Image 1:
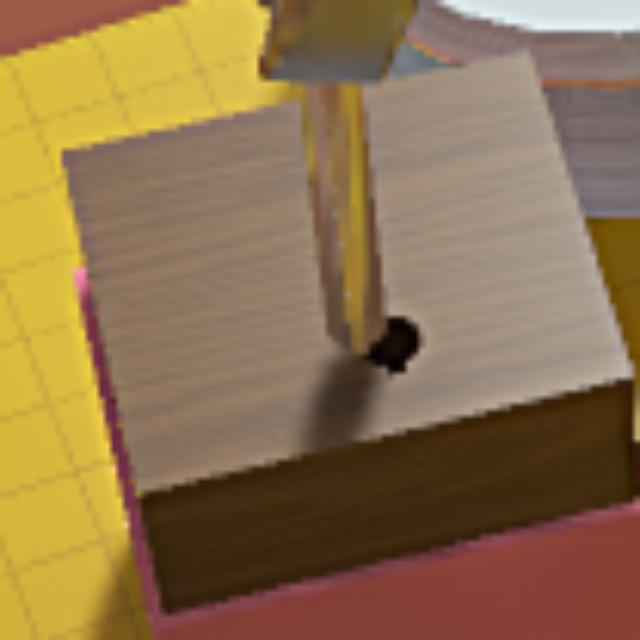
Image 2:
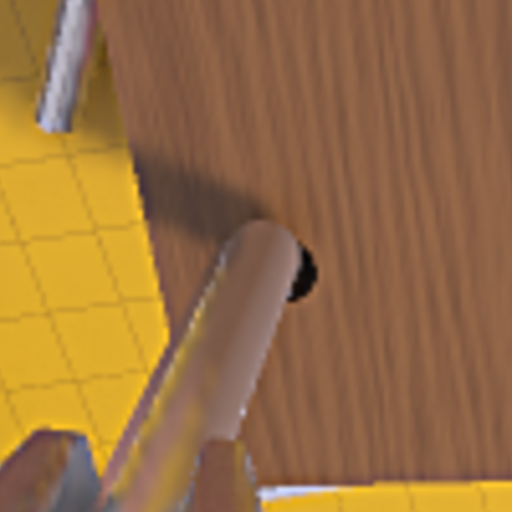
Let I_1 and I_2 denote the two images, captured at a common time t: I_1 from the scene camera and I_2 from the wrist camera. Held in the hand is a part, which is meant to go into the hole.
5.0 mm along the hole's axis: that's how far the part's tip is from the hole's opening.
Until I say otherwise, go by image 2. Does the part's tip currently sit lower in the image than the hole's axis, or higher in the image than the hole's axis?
Higher
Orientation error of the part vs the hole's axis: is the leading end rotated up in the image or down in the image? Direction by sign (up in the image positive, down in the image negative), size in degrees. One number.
1.5
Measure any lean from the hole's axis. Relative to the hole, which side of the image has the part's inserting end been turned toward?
Left
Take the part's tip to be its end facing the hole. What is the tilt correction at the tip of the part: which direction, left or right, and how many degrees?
Right, 4.0°
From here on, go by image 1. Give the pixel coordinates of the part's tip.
(356, 325)
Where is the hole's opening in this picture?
(389, 341)
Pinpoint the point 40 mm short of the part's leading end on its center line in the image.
(332, 112)
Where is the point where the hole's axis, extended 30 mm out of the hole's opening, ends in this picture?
(370, 198)
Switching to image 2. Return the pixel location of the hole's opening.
(281, 269)
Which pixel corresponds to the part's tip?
(265, 253)
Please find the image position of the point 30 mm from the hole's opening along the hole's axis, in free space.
(213, 383)
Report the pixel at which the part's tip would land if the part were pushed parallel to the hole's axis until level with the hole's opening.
(275, 237)
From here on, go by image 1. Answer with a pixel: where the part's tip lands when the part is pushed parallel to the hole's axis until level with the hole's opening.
(359, 348)
